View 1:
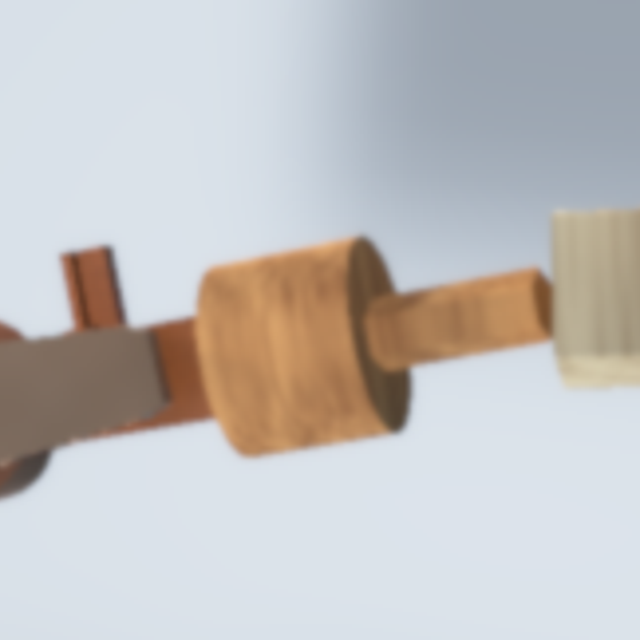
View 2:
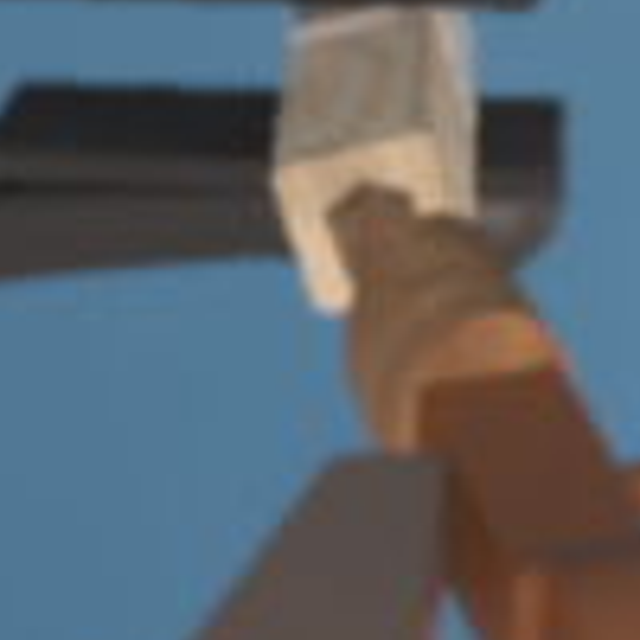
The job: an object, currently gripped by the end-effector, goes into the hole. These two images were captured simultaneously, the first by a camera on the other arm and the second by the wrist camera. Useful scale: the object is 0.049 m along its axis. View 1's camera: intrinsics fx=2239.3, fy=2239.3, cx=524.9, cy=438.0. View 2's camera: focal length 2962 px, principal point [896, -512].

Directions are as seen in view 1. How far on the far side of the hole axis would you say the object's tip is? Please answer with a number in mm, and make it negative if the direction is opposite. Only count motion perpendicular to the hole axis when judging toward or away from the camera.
0.2

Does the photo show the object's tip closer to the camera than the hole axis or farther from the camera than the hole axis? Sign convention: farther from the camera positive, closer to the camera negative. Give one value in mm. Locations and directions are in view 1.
0.2

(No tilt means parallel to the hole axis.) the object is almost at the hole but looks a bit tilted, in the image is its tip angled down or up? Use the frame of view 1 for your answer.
its tip is angled up.

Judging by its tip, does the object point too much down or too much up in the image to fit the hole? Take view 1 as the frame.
up

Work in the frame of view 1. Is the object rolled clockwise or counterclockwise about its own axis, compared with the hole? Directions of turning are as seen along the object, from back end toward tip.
clockwise

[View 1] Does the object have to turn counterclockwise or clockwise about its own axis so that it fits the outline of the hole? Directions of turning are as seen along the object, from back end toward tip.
counterclockwise

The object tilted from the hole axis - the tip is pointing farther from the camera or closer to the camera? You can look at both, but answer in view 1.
closer

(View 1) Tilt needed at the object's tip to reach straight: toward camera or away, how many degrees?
Away, 15.4°

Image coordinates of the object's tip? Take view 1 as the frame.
[545, 303]

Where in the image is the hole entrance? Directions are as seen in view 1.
[557, 303]

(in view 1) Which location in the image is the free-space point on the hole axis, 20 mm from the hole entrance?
[237, 317]

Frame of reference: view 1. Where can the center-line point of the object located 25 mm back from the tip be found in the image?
[191, 370]

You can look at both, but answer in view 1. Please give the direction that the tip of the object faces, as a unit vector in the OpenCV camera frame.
[0.92, -0.15, -0.35]

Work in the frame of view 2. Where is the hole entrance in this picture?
[373, 223]

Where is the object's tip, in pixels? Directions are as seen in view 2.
[376, 231]

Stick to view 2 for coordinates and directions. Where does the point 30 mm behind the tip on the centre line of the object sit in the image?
[537, 533]

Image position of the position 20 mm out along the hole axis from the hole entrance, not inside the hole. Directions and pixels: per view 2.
[358, 473]

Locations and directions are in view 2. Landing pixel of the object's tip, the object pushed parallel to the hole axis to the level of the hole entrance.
[376, 223]

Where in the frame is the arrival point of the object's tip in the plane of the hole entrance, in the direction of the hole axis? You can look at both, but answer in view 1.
[558, 303]
